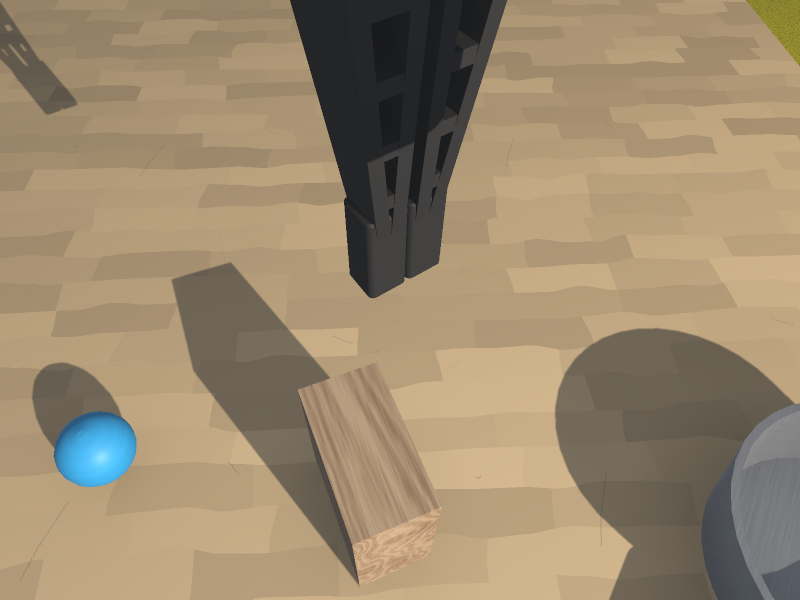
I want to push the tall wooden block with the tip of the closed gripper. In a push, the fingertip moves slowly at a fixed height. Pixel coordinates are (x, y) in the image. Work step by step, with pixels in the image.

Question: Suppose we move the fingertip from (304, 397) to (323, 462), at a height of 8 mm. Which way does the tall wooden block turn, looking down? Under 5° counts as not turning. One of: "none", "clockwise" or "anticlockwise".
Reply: Center of mass: (368, 478)
Looking along the push, its line passes 15 mm right of the center of mass.
Pushing on the right turns it counterclockwise.
Answer: anticlockwise
